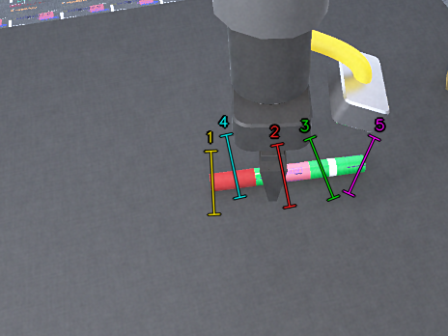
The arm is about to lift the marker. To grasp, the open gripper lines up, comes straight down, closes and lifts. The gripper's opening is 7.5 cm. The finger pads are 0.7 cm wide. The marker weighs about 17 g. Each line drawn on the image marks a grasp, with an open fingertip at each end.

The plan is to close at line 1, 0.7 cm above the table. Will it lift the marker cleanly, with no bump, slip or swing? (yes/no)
yes
